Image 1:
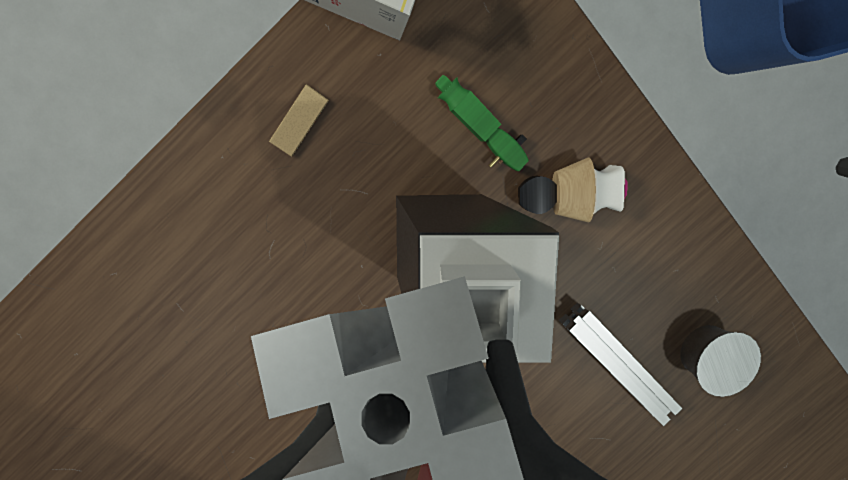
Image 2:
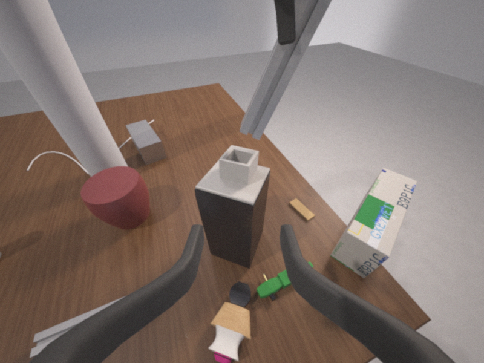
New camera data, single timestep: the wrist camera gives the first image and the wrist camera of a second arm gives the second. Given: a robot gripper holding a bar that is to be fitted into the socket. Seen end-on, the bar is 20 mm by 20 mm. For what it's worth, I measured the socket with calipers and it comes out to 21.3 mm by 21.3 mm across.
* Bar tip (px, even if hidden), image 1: (437, 327)
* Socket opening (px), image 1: (480, 317)
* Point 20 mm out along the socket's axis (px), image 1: (487, 339)
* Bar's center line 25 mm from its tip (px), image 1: (434, 333)
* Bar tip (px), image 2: (250, 131)
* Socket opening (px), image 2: (239, 154)
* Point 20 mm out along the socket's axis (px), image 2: (240, 135)
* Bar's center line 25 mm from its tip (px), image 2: (261, 107)
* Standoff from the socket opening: 18 mm
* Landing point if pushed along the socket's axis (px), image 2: (248, 147)
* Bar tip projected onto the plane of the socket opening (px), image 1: (436, 308)
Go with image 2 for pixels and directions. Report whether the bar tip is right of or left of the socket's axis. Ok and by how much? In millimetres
9 mm right
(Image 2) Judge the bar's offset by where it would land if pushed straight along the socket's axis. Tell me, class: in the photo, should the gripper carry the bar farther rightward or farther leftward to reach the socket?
It should carry it farther leftward.
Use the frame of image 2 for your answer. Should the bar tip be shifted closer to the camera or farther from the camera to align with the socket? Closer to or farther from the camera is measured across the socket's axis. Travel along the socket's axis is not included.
Closer
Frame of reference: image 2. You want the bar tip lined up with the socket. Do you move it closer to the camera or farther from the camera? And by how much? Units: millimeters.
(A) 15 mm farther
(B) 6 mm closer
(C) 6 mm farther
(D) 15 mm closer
D
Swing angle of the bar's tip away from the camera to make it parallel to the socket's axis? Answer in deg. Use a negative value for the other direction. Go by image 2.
-2.6
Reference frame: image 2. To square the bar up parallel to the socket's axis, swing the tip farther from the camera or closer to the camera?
Closer
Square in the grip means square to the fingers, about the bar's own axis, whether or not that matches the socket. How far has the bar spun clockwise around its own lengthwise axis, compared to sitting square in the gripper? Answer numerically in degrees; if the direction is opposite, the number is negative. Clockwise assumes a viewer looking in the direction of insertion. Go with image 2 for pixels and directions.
-15.5
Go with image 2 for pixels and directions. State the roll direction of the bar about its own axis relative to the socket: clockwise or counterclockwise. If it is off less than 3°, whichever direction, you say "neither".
Counterclockwise
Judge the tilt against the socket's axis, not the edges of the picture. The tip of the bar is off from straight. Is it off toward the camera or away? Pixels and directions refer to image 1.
away
